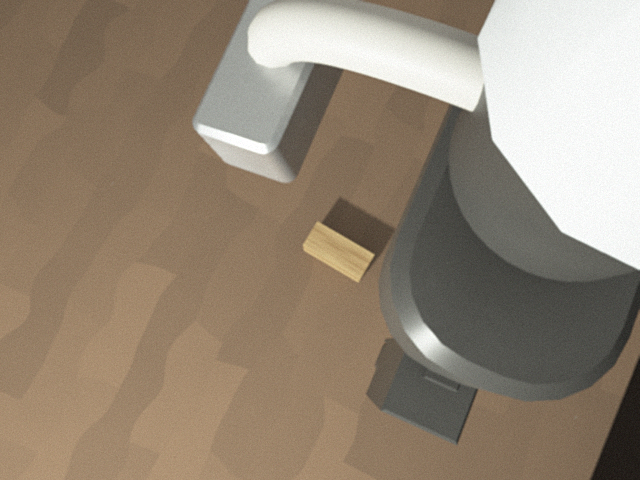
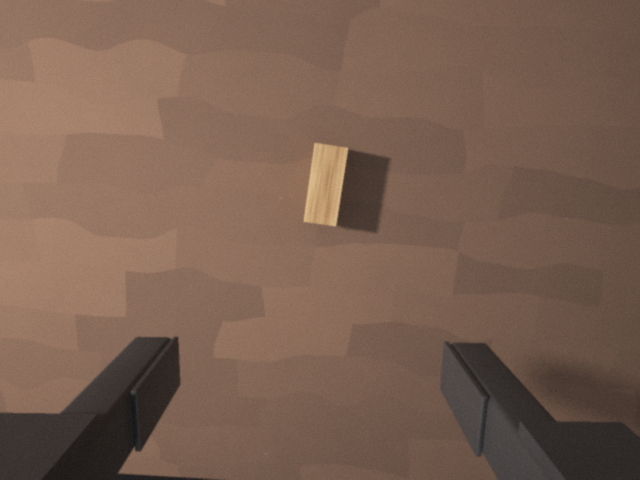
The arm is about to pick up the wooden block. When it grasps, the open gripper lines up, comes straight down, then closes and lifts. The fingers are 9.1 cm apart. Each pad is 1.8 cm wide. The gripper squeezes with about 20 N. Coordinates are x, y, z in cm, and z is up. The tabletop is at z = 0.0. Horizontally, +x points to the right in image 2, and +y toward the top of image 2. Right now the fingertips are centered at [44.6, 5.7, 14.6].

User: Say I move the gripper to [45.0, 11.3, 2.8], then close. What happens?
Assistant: The fingers miss it, and close on air.

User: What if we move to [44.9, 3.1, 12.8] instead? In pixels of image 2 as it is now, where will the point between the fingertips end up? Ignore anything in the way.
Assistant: [318, 402]

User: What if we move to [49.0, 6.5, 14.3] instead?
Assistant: [434, 338]
